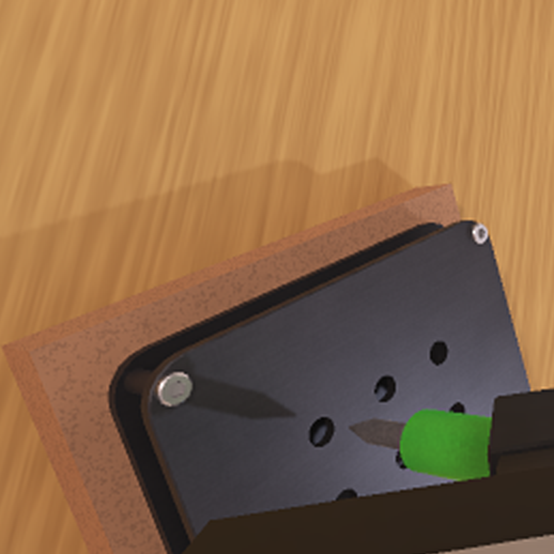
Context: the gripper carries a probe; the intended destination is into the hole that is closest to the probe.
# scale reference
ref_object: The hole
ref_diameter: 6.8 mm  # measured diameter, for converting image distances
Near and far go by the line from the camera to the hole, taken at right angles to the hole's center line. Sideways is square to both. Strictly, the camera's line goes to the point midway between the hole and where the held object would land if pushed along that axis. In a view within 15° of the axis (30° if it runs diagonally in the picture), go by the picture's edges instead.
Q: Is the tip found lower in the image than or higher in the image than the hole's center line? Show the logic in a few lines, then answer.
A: Tip at (350, 427), hole at (321, 432)
Gap along the axis ≈ 8.4 mm
Pushed straight in, it lands at (328, 422)
Its miss has a component of 10.7 px up in the image
Scale that way ≈ 4.6 px/mm
Offset = 10.7 / 4.6 = 2.3 mm
Answer: higher

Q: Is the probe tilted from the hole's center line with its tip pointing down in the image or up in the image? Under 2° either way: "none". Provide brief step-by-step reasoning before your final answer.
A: Tip at (350, 427)
30 mm back along its center line: (438, 442)
If it were straight, that would be at (439, 446)
The difference has a component of 3.5 px up in the image
At about 5.29 px/mm, that's 3.5 / 5.29 = 0.7 mm
Its tail end leans asin(0.7 / 30) = 1° that way, so its tip points down in the image
Answer: none
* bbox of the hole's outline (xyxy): [308, 417, 334, 447]
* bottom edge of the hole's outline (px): (316, 447)
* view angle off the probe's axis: 36°
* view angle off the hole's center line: 35°
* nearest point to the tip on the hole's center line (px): (343, 437)
